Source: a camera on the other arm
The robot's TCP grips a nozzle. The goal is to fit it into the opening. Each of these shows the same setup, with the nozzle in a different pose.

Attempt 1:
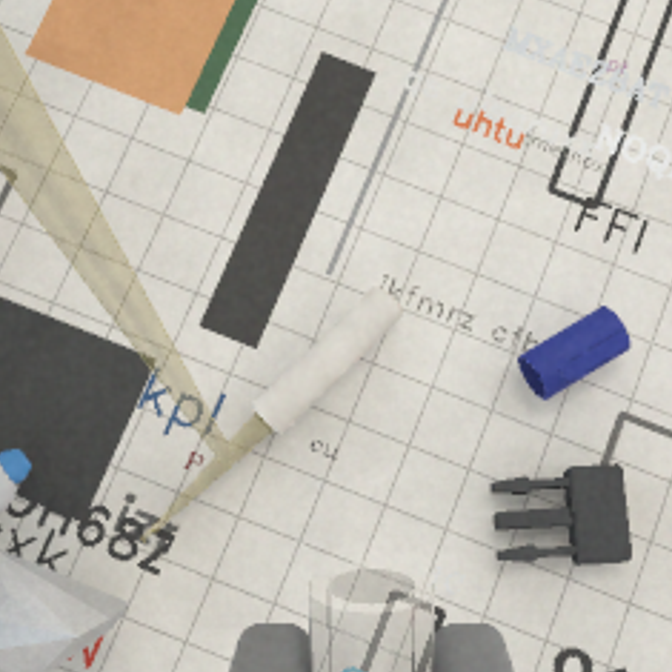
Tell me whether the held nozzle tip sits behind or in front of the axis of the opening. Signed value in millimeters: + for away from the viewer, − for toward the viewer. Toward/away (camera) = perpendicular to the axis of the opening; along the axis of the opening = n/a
5.1
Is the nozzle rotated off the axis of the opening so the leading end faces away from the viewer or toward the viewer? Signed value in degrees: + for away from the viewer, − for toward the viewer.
16
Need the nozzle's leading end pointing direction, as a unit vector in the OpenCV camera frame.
[0.41, 0.77, 0.49]

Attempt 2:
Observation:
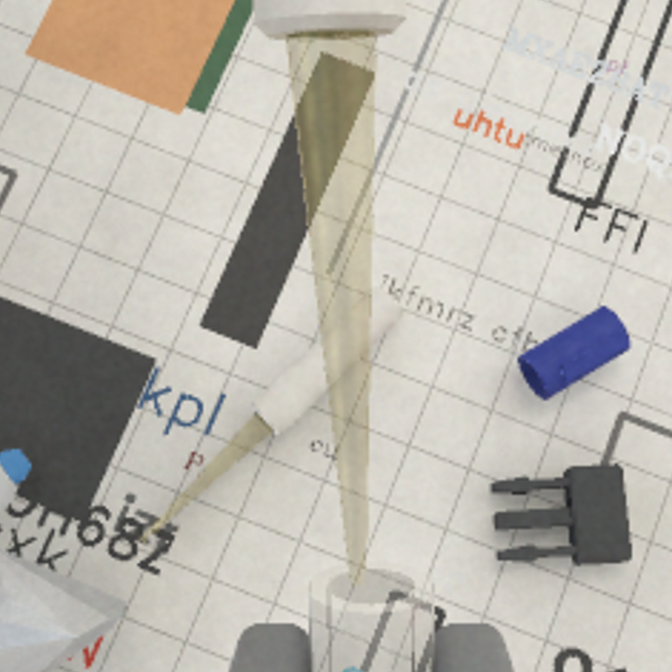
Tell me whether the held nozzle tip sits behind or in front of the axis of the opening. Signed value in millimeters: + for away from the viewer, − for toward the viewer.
-0.7
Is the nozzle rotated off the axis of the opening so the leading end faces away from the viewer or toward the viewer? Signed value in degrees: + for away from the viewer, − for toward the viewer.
0
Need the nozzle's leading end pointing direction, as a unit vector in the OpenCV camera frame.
[0.04, 0.97, 0.25]

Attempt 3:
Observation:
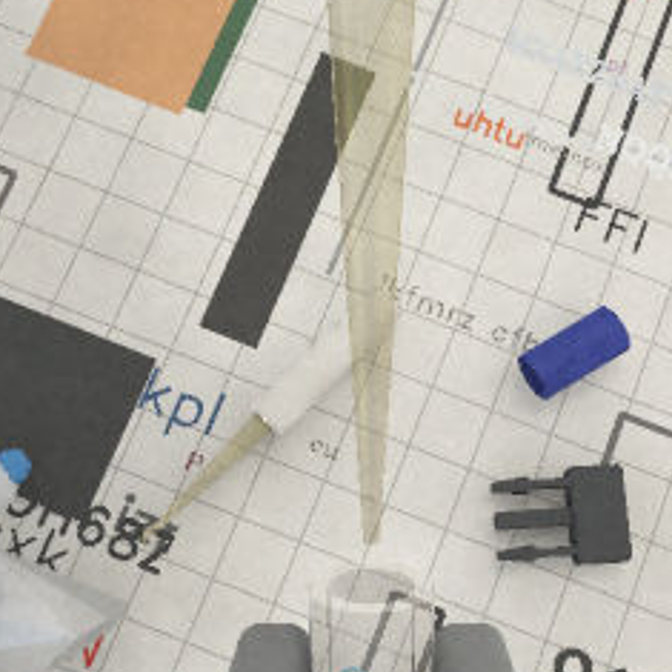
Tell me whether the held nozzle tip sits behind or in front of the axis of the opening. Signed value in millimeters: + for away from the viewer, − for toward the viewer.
0.0
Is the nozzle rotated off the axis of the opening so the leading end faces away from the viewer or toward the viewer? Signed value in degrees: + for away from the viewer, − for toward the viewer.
0
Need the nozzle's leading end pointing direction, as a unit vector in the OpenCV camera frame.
[0.00, 0.97, 0.24]

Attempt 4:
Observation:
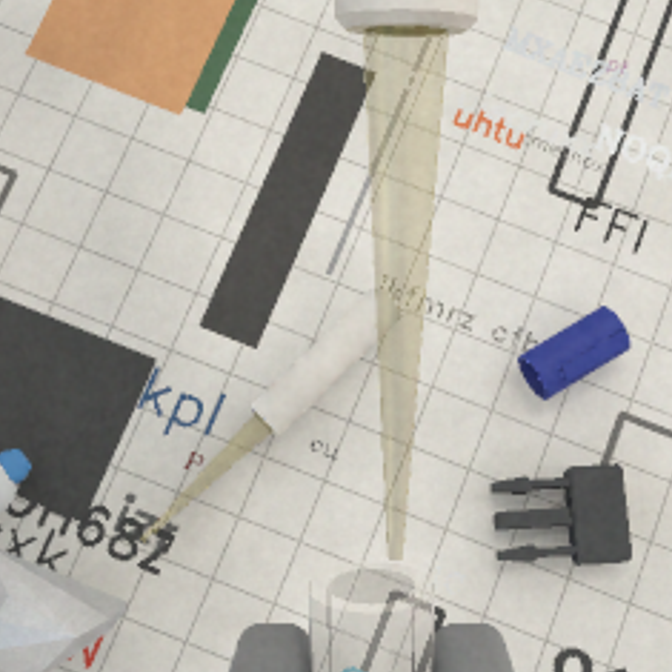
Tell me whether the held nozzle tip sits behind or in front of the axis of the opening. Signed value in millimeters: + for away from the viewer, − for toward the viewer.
3.7
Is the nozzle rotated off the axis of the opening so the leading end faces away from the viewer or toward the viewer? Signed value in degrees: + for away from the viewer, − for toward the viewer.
0
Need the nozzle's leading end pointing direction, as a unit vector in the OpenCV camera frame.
[-0.01, 0.97, 0.23]

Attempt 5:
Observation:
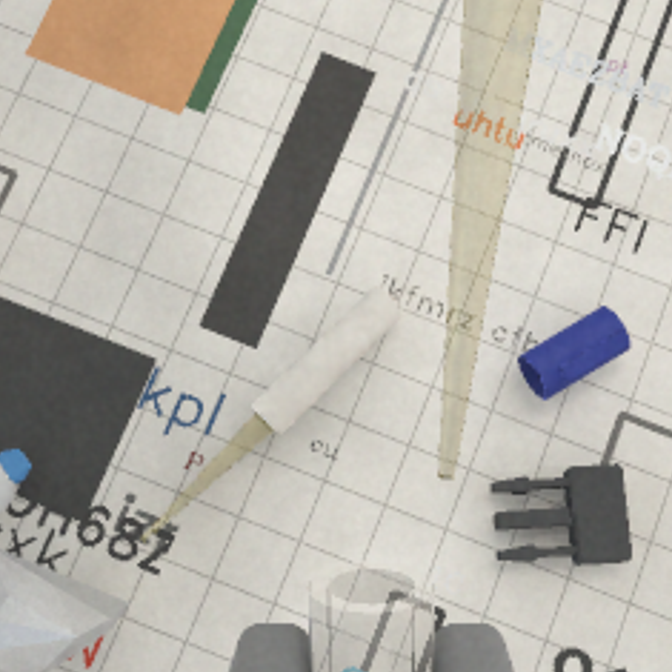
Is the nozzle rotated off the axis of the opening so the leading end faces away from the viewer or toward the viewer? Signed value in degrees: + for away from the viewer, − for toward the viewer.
-4
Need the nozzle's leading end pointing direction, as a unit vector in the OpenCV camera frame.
[-0.10, 0.98, 0.18]

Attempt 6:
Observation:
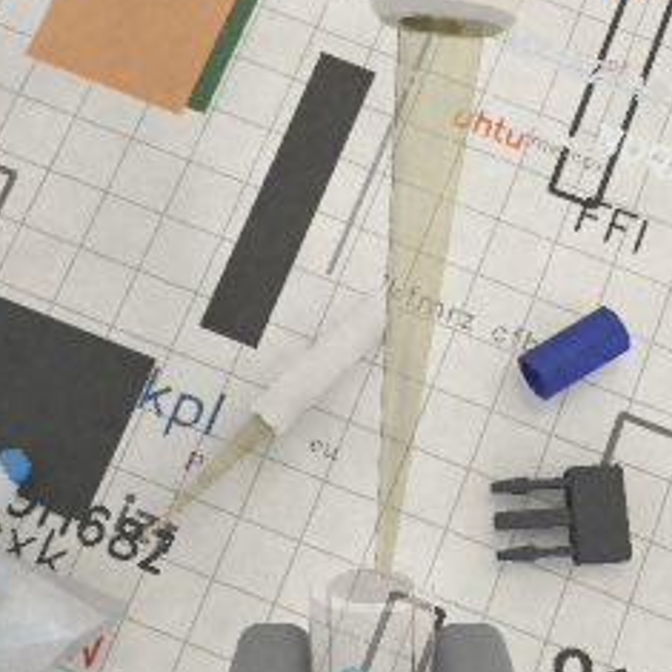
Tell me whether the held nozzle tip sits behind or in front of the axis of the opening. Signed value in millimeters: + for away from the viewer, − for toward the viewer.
-1.9
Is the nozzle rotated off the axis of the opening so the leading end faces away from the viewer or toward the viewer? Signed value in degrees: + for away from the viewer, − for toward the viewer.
-4
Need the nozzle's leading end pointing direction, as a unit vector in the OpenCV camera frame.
[-0.10, 0.98, 0.18]
